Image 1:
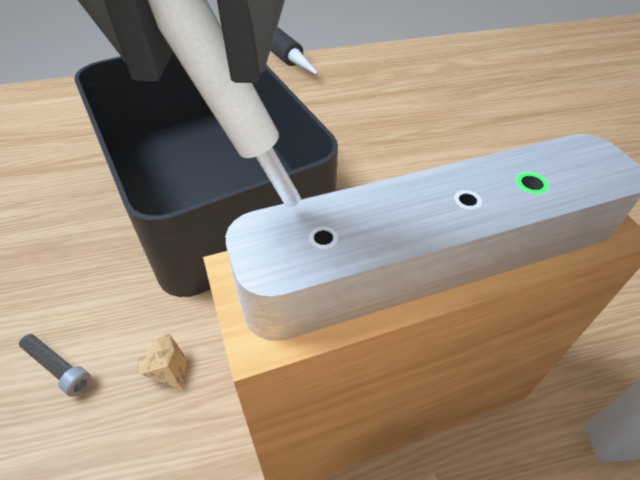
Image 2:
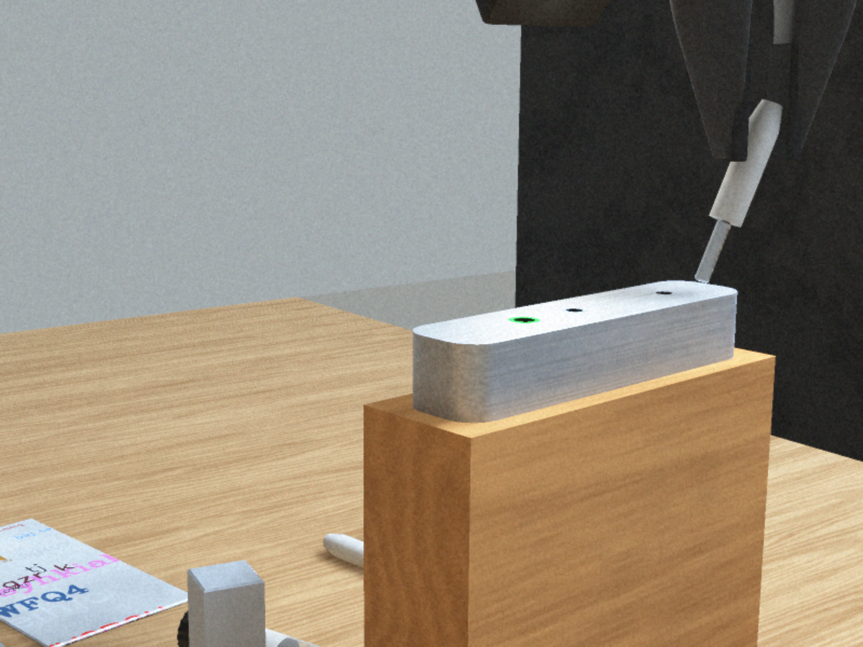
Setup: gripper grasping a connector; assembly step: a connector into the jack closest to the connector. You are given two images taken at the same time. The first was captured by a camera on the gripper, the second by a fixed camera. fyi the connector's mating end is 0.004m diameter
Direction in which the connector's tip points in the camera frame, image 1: [0.37, 0.63, 0.68]
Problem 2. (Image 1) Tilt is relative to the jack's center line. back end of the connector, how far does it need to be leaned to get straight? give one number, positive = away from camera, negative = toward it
-2.3°
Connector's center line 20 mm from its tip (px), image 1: (253, 135)
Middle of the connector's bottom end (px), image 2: (700, 281)
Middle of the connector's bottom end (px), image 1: (293, 202)
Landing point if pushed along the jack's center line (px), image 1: (294, 214)
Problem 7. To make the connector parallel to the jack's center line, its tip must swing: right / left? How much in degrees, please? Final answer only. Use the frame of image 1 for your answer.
21.8° left
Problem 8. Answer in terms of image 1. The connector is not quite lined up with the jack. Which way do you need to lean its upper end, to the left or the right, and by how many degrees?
To the right, 21.8°
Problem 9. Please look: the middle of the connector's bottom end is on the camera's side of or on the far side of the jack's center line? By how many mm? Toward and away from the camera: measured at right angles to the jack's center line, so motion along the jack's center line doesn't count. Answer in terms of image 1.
7.6 mm to the far side
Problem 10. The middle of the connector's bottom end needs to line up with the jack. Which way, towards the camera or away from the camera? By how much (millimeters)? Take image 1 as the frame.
7.6 mm towards
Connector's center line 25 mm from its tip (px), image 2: (734, 197)
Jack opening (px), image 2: (664, 293)
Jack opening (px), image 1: (323, 237)
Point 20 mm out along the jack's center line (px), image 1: (324, 170)
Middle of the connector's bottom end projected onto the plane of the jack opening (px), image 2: (700, 295)
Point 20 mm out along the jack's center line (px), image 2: (667, 222)
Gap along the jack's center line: 4.1 mm
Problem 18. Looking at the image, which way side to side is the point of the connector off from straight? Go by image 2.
Left
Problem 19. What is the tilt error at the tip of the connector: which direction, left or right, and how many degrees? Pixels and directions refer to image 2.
Left, 18.8°
